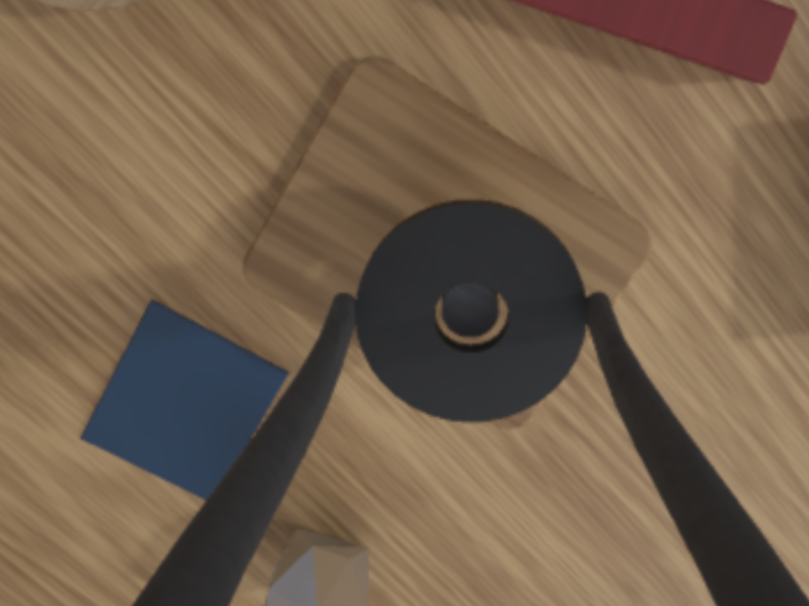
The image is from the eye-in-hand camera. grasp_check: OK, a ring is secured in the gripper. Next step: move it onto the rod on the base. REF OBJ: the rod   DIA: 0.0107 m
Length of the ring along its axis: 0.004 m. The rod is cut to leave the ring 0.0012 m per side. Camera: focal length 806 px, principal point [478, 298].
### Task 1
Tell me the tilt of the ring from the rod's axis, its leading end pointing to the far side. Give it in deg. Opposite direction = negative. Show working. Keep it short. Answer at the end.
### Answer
If it were straight, the ring would be seen about 20° from end-on
It's seen about 20° from end-on
Its back end leans 20 - 20 = 0°
Answer: 0
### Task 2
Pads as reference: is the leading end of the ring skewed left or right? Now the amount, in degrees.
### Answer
0°
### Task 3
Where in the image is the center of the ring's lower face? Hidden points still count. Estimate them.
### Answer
[471, 310]
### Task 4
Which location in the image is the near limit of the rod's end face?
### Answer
[470, 282]
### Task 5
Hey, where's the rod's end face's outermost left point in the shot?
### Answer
[441, 310]
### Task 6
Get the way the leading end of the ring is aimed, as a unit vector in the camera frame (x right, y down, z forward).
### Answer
[-0.01, -0.32, 0.95]
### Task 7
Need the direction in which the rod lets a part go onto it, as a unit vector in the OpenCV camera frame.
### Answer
[-0.01, -0.33, 0.95]
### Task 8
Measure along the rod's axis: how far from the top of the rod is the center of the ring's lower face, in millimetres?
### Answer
0.7 mm
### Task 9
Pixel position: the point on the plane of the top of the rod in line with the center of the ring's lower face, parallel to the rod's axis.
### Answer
[471, 308]
